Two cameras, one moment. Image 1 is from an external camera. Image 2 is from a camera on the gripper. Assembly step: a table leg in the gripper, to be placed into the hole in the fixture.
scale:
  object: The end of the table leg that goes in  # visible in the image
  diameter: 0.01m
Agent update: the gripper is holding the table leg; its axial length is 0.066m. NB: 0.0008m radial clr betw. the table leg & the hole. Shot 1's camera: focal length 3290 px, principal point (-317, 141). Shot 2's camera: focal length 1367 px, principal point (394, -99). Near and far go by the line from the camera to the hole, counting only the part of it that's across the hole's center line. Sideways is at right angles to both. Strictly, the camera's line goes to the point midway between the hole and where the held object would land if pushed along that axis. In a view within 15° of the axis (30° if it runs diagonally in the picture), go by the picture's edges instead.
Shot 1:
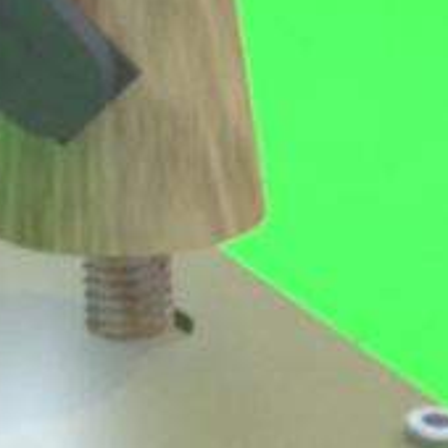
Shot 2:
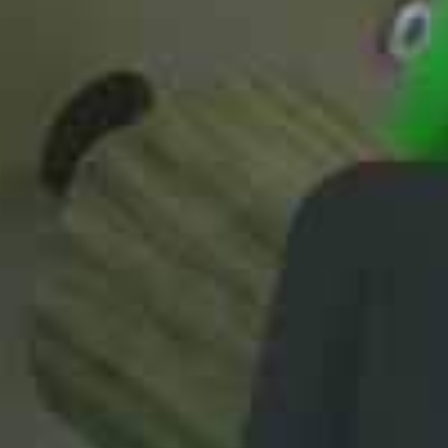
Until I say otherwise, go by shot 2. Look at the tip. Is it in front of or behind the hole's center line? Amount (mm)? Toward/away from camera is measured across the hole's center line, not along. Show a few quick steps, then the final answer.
Shot 2: tip at (117, 179), hole at (100, 137)
Shot 1: tip at (129, 326), hole at (142, 323)
Let g be the gap along the axis, d the offset away from shot 2's camera, and s the offset downward in shot 2
s ≈ 1.9 mm
In shot 2 it looks 3.1 mm out along the axis: 0.78 g + 0.62 d - 0.01 s = 3.1
In shot 1 it looks -0.4 mm out along the axis: 0.9 g - 0.43 d - 0.07 s = -0.4
Solving: g = 1.3 mm, d = 3.4 mm
=> 3.4 mm behind
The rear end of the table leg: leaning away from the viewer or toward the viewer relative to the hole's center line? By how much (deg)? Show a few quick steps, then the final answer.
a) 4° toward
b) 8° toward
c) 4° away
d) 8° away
Tip at (117, 179)
10 mm back along its center line: (189, 237)
If it were straight, that would be at (202, 238)
The difference has a component of 10.2 px toward the viewer
At about 7.09 px/mm, that's 10.2 / 7.09 = 1.4 mm
Its rear end leans asin(1.4 / 10) = 8° that way, so its tip points away from the viewer
=> b
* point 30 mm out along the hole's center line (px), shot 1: (151, 74)
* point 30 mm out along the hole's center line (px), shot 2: (385, 332)
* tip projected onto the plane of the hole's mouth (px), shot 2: (106, 171)
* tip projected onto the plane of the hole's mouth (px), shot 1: (129, 337)
